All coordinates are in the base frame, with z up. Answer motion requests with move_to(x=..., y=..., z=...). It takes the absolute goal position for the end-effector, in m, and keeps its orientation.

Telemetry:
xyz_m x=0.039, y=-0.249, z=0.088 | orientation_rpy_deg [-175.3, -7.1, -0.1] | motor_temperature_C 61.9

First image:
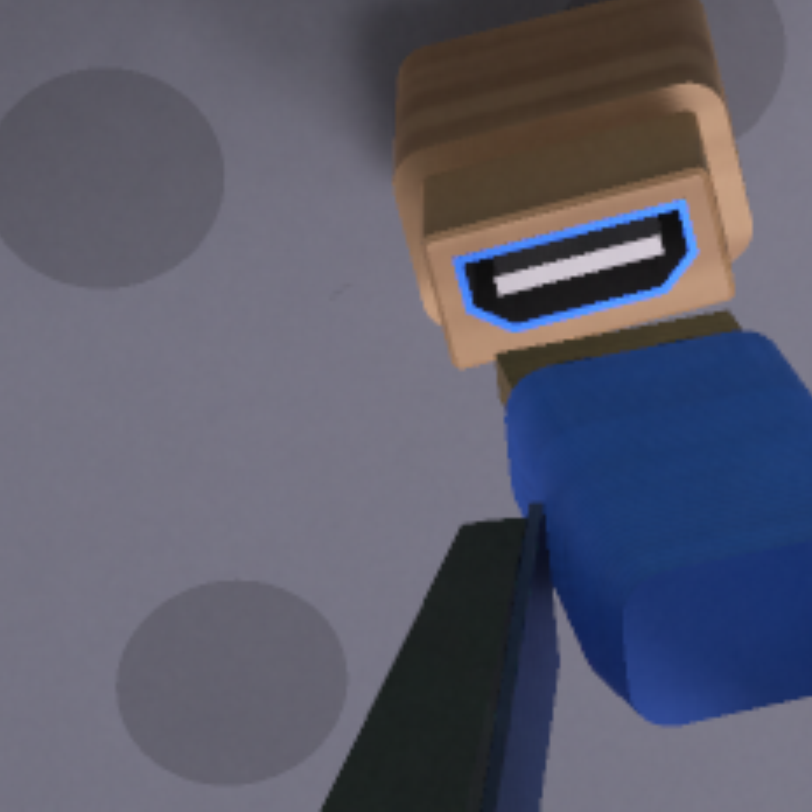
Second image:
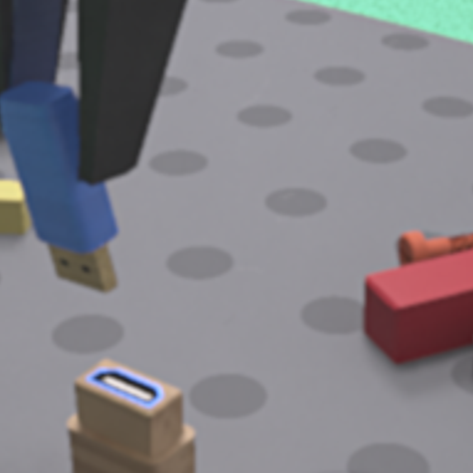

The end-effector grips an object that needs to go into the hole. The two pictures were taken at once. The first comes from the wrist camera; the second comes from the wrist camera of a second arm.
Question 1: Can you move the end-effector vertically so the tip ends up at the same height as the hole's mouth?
move_to(x=0.039, y=-0.249, z=0.063)

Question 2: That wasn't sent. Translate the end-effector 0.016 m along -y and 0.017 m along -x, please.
move_to(x=0.022, y=-0.265, z=0.088)
